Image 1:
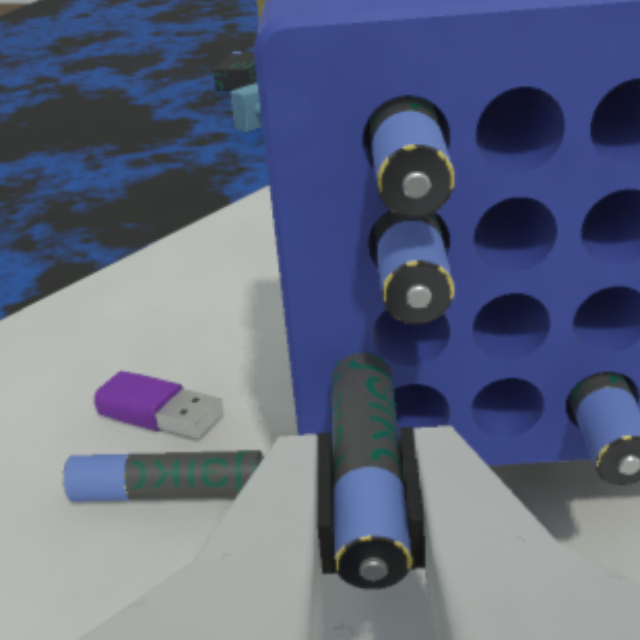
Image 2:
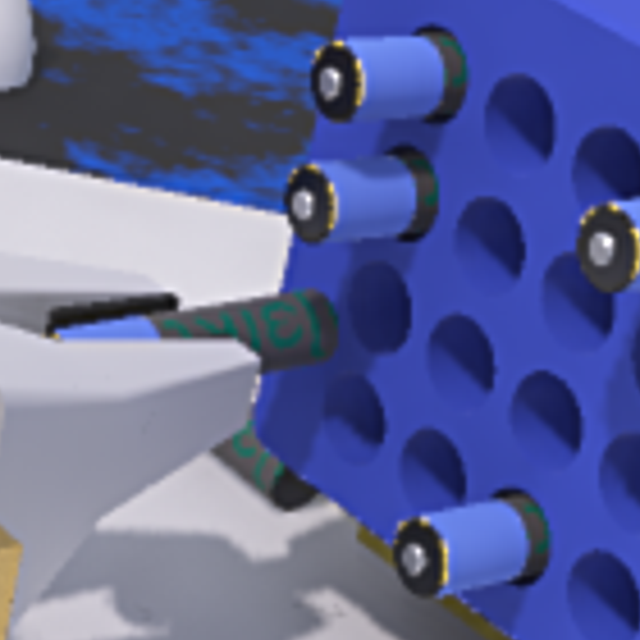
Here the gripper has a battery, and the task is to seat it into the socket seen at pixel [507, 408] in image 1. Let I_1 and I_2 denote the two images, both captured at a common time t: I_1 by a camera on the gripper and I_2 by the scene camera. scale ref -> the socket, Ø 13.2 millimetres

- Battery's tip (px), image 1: (361, 376)
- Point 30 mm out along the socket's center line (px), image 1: (539, 521)
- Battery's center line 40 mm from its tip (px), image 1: (371, 544)
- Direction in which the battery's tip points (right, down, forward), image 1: [-0.01, -0.59, 0.81]
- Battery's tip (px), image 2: (316, 325)
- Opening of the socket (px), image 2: (432, 476)
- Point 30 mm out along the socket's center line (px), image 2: (258, 510)
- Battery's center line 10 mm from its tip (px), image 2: (260, 335)
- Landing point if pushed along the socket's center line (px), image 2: (329, 323)
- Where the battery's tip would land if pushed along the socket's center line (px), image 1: (361, 369)

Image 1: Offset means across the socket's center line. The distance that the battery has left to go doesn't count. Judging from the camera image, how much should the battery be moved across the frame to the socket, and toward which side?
24.3 mm toward the right

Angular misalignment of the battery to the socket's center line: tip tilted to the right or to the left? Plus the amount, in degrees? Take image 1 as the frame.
0 degrees

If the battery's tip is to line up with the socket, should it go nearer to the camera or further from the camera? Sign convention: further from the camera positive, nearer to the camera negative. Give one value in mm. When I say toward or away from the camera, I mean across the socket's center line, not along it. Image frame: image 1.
13.8

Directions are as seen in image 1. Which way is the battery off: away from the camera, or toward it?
toward

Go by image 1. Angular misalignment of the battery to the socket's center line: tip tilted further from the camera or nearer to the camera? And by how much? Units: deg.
Nearer, 2 degrees

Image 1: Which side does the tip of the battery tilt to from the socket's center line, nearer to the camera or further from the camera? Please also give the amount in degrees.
Nearer, 2 degrees
